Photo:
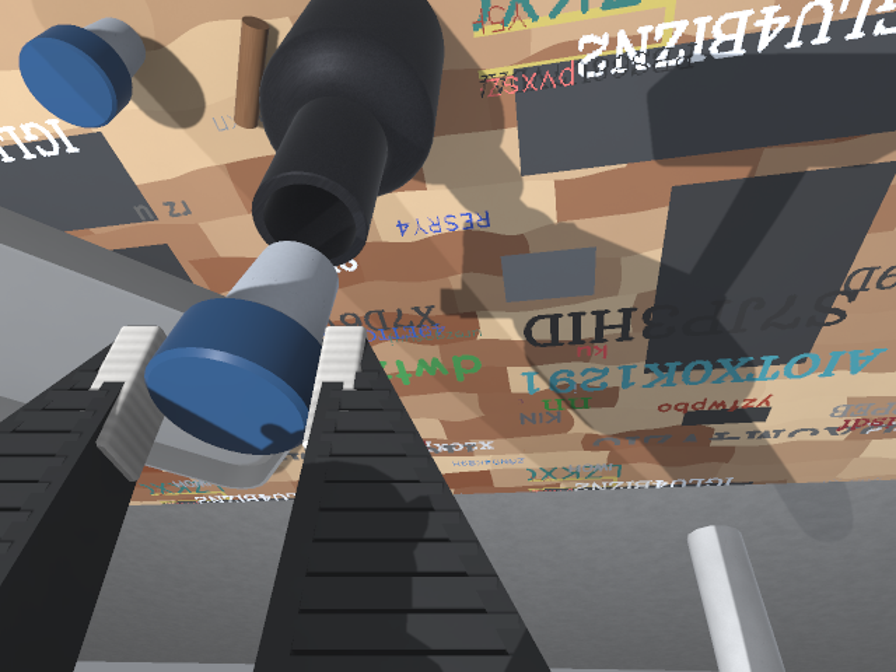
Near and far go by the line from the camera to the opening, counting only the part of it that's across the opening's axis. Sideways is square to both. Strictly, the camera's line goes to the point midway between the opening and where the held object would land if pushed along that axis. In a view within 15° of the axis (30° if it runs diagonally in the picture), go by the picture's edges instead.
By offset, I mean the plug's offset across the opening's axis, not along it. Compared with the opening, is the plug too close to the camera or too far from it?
Too far
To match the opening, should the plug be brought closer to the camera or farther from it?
Closer
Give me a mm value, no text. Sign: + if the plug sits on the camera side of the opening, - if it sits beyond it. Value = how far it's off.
-2.9
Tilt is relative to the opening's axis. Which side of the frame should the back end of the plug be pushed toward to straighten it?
Right
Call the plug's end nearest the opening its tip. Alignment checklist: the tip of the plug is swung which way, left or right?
right
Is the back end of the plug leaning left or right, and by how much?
Left, 6°
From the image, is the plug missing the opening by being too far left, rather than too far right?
No
